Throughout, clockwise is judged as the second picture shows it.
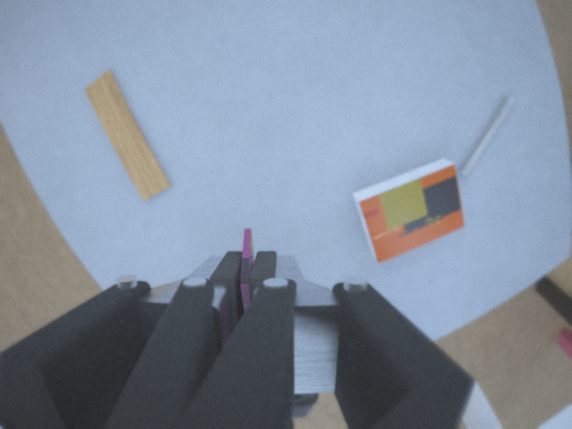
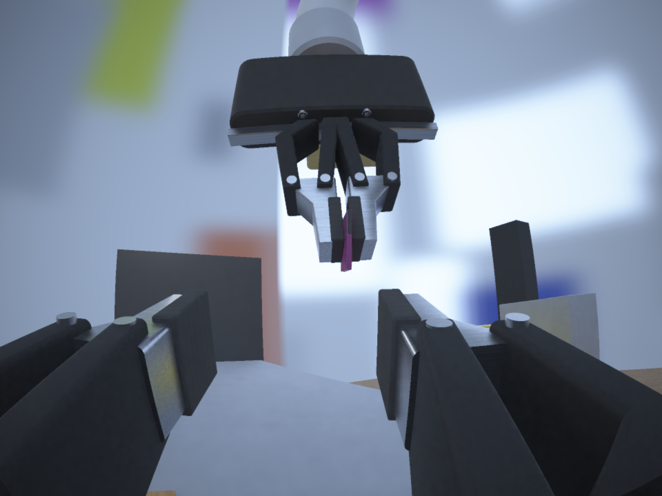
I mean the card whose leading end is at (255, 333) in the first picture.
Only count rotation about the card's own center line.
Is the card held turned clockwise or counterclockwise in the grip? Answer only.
Clockwise
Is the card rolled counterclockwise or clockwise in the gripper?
Clockwise
